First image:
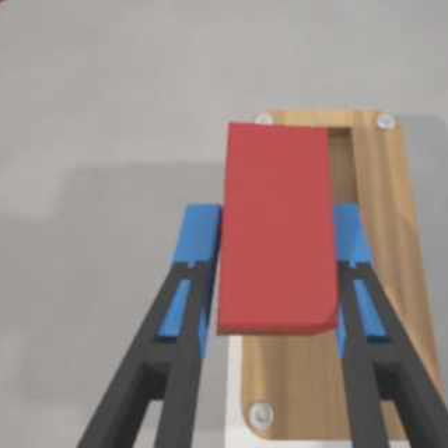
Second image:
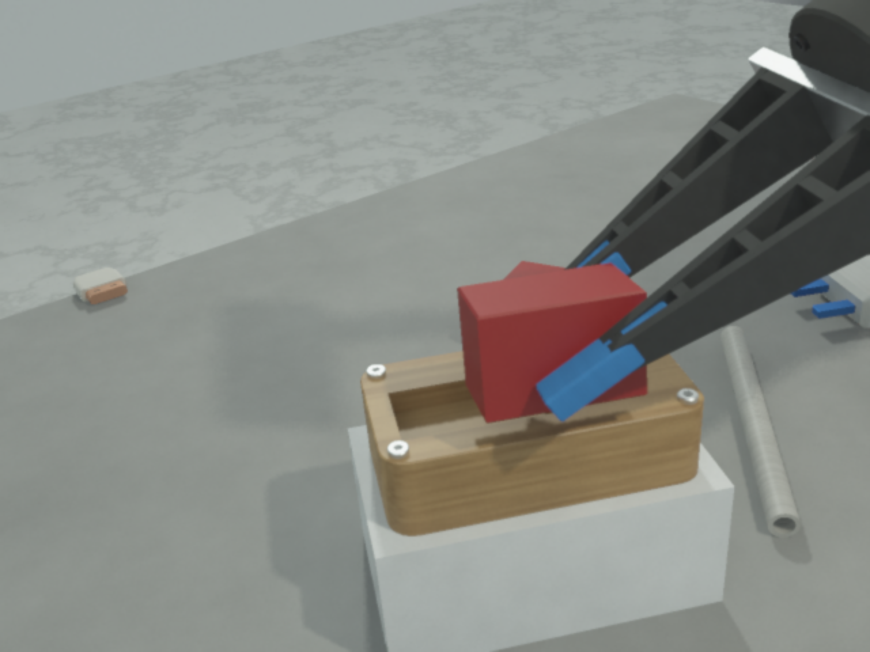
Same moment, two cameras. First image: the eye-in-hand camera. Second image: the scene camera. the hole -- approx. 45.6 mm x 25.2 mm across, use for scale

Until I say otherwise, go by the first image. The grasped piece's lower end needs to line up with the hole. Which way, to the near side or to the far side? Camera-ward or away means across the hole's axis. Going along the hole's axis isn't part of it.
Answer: far side

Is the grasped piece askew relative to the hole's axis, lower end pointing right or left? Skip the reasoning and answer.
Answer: left

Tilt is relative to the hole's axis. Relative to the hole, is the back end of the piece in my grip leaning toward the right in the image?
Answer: Yes

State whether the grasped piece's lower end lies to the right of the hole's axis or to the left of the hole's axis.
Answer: left

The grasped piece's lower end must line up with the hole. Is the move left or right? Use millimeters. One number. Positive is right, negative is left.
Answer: 13.3

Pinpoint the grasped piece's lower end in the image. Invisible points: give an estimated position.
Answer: (264, 246)

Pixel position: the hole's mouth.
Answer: (318, 190)

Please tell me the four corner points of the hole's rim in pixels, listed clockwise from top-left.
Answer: (278, 126), (351, 126), (365, 264), (279, 264)

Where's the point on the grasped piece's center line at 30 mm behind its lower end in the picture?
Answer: (279, 214)

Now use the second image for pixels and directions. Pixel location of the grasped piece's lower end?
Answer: (553, 391)

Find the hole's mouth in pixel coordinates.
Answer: (470, 402)

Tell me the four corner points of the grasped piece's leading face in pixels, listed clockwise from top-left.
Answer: (468, 386), (613, 361), (644, 395), (487, 423)

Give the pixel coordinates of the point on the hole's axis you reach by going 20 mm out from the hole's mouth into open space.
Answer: (466, 344)

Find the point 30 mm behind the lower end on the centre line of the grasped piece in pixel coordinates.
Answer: (548, 289)

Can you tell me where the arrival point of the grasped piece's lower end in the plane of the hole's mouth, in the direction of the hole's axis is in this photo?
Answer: (554, 422)

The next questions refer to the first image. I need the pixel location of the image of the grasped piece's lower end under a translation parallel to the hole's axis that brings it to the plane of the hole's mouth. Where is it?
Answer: (265, 255)

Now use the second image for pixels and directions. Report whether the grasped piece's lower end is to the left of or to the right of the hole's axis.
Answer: right

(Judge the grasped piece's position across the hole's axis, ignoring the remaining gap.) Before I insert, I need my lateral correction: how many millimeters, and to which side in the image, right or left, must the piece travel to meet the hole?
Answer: 23.7 mm, left

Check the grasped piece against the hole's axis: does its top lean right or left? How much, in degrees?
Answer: left, 1°
